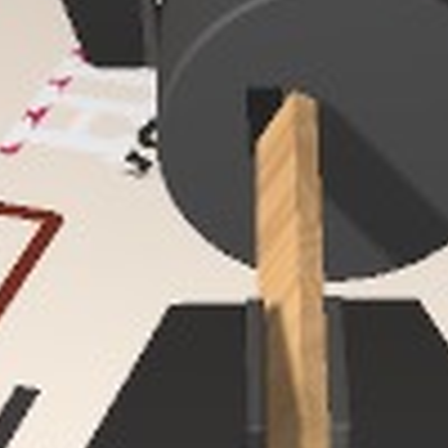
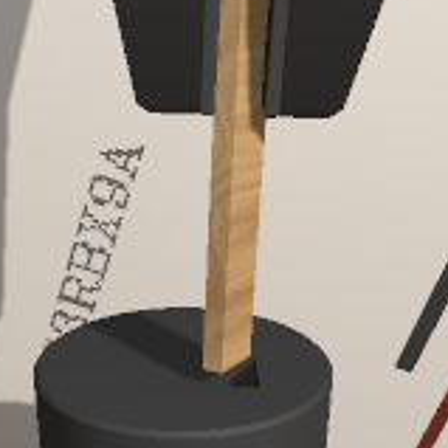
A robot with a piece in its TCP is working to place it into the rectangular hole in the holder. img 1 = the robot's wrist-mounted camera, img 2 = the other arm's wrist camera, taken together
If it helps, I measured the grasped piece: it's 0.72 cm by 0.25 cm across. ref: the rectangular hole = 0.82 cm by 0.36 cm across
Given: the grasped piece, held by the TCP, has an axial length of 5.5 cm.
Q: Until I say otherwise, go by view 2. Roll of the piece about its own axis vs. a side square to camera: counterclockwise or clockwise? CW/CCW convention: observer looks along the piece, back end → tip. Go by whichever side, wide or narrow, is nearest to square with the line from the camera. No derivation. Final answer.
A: Clockwise

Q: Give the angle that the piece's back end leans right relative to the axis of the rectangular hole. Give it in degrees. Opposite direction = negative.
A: 1

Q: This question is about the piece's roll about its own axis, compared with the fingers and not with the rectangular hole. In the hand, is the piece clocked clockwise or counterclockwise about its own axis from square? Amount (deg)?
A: Clockwise, 31°

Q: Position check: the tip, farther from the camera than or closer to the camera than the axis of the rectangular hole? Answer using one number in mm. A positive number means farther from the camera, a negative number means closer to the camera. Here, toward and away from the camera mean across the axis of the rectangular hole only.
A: -1.5

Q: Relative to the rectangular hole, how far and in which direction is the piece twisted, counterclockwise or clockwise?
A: It's twisted 31° clockwise.

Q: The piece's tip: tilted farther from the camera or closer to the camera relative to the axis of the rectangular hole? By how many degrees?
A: Closer, 5°
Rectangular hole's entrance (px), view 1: (265, 122)
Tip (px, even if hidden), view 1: (286, 118)
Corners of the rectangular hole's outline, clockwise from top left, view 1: (245, 88), (281, 86), (283, 155), (249, 156)
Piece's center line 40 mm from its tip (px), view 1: (293, 420)
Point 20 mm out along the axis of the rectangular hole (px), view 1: (272, 244)
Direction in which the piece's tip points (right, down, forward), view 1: [-0.02, -0.73, 0.68]
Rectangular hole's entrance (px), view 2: (243, 372)
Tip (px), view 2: (226, 365)
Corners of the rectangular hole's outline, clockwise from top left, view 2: (227, 358), (255, 358), (259, 387), (229, 387)
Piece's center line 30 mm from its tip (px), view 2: (241, 93)
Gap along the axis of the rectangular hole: 1.5 mm
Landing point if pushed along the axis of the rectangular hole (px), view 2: (226, 377)
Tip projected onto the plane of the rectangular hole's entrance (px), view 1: (285, 109)
